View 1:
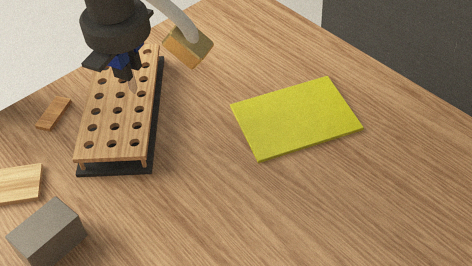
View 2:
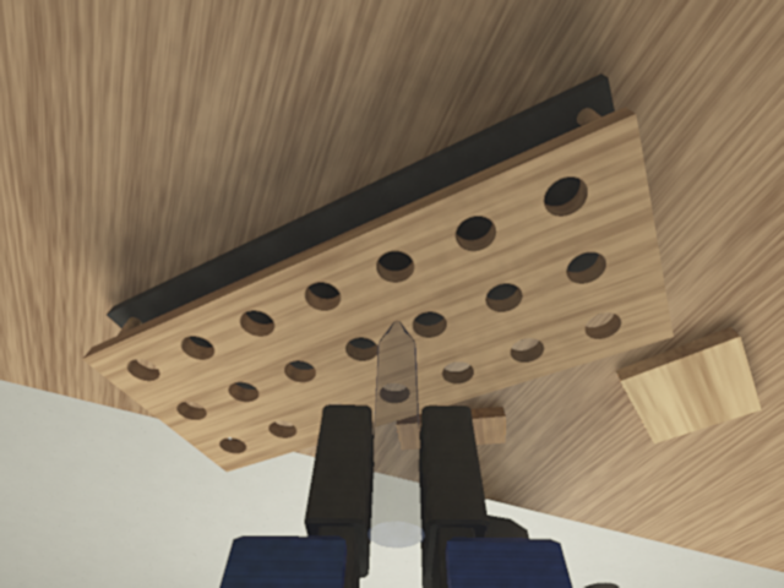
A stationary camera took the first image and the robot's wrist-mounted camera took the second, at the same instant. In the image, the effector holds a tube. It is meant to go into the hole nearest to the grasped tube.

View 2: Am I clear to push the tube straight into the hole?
Yes. It's lined up and straight, so slide it straight in.
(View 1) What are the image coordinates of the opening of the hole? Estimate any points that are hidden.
[139, 109]
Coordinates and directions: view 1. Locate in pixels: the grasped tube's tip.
[134, 93]
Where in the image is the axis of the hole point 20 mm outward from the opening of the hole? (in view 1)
[136, 97]
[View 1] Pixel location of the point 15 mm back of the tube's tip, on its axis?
[132, 84]
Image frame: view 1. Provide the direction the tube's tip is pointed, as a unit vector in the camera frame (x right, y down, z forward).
[0.06, 0.67, 0.74]
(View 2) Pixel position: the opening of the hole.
[395, 267]
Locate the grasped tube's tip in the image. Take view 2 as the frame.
[397, 323]
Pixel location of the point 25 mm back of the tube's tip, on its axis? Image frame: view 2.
[396, 399]
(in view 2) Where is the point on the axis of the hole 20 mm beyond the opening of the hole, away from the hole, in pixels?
[394, 307]
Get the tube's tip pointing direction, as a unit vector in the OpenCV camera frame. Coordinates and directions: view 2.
[0.01, -0.60, 0.80]
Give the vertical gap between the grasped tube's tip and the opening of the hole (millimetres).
27.2
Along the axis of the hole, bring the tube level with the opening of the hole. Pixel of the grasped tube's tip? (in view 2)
[397, 266]
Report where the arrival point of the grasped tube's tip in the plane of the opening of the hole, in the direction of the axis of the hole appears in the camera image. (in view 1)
[139, 109]
